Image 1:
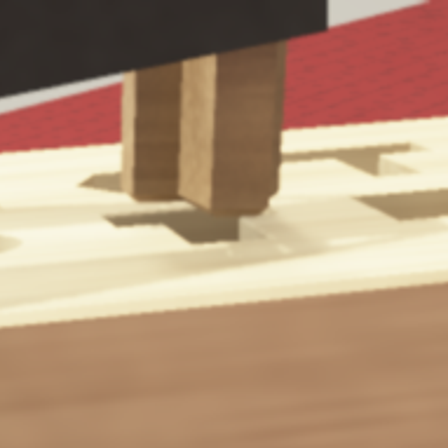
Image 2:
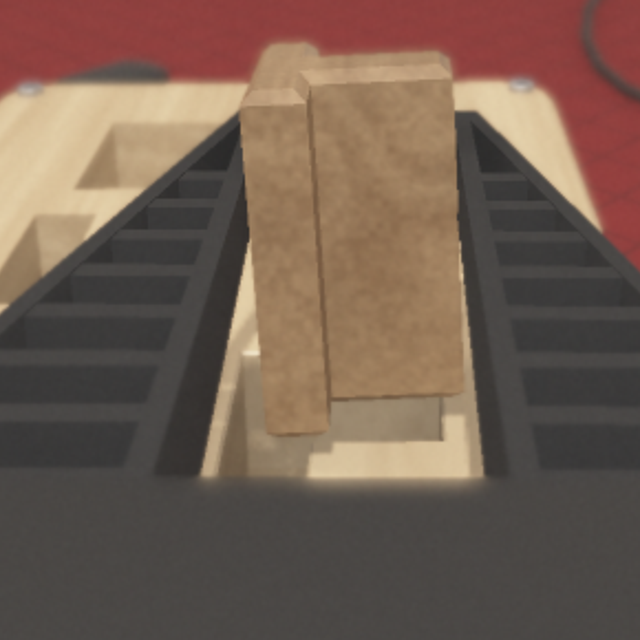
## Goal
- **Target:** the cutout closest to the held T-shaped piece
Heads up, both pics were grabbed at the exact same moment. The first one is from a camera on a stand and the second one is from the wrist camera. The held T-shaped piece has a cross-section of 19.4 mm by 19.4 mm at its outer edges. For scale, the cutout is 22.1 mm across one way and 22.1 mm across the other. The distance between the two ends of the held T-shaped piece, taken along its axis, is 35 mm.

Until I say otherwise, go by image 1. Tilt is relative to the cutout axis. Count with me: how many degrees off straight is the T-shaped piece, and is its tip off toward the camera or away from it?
3 degrees, toward the camera.
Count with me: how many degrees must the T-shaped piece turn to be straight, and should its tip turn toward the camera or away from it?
3 degrees, away from the camera.
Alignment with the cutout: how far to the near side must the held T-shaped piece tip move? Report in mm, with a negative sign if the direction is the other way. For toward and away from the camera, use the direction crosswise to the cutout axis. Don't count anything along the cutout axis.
-3.4
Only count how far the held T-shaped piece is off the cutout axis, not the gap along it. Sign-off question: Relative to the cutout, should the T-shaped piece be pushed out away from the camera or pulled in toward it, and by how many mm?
Out away from the camera, 3.4 mm
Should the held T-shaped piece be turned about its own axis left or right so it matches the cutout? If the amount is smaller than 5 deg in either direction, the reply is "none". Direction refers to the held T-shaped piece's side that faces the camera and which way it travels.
none
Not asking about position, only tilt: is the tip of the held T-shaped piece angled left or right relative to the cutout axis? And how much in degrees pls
3 deg left
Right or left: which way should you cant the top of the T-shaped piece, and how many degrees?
Left, 3 degrees
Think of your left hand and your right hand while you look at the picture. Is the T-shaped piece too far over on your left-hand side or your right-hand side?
It's too far over on the right-hand side.
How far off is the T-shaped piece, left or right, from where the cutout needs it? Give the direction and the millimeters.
1.0 mm right
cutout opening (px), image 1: (206, 223)
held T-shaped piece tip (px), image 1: (215, 207)
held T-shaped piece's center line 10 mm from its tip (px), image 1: (218, 124)
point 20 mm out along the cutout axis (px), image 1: (205, 60)
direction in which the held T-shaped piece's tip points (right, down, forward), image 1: [-0.01, 0.94, 0.34]
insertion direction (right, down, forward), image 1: [0.04, 0.92, 0.39]
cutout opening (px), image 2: (335, 410)
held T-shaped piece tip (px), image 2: (369, 387)
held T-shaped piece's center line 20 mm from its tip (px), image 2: (359, 207)
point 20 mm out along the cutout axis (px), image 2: (331, 237)
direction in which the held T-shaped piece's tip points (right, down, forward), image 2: [0.05, 0.97, 0.25]
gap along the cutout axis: 2.8 mm
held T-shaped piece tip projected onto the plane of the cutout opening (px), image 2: (369, 409)
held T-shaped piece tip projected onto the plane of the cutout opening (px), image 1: (215, 229)
